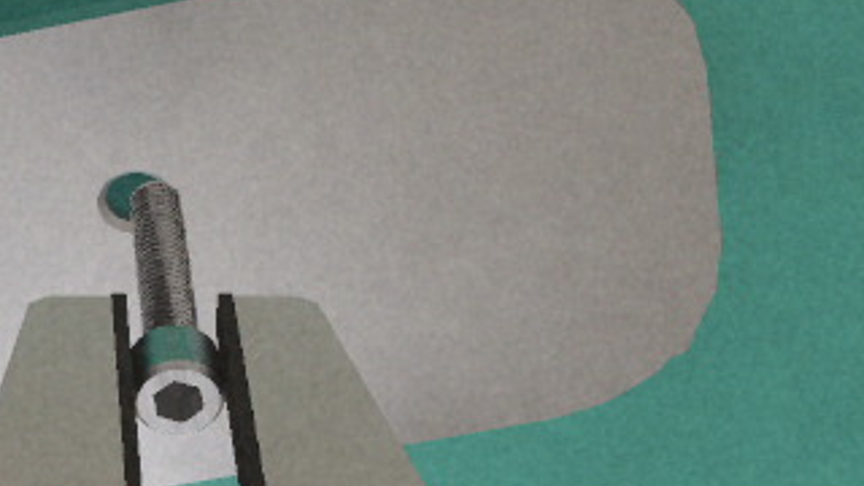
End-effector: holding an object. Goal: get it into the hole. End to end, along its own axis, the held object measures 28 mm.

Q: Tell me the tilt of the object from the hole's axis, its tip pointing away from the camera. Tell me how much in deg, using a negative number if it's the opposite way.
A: 0
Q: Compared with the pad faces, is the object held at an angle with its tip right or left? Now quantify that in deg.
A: 0°
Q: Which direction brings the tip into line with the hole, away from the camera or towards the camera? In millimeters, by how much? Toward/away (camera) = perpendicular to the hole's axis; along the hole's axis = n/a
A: 7.7 mm away
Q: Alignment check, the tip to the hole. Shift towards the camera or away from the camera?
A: away
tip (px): (155, 201)
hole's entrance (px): (135, 202)
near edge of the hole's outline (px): (132, 177)
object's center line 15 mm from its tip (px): (167, 301)
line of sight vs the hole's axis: 36°
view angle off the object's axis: 36°
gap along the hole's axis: 10.9 mm
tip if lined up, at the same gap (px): (141, 268)
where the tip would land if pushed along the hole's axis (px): (148, 137)
